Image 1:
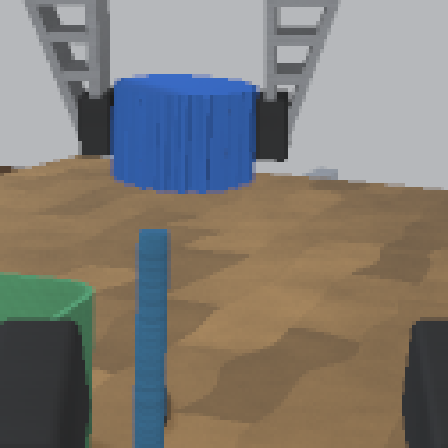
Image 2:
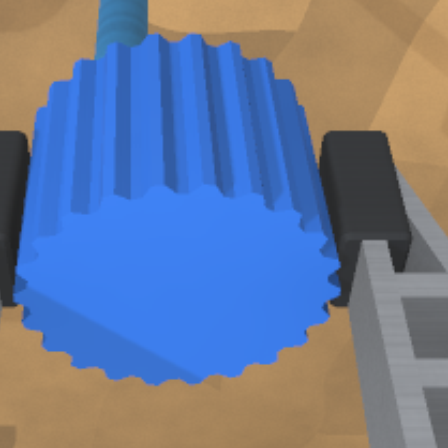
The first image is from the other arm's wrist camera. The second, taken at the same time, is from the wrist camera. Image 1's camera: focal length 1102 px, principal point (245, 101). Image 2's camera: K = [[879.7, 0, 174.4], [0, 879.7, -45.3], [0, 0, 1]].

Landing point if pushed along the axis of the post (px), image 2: (168, 69)
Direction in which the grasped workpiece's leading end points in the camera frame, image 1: [-0.05, 0.99, 0.16]
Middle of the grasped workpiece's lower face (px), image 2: (170, 138)
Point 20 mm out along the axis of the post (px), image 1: (155, 153)
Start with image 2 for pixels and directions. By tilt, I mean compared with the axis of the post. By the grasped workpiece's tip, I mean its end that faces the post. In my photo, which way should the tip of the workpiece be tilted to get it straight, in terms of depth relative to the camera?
Away from the camera
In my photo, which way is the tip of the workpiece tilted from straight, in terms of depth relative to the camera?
Toward the camera
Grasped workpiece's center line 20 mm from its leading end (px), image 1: (185, 97)
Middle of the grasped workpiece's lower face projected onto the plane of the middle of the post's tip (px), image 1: (181, 233)
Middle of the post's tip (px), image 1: (153, 231)
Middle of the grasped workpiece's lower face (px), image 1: (183, 176)
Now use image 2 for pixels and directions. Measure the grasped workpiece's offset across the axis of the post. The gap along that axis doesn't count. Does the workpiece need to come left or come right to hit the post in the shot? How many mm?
Left, 7 mm
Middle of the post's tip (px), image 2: (120, 70)
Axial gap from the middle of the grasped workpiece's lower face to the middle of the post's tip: 15 mm
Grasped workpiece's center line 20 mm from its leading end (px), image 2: (177, 270)
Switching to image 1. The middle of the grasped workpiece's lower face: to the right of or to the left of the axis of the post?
Right
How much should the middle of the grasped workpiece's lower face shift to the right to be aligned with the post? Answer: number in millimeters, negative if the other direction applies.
-7
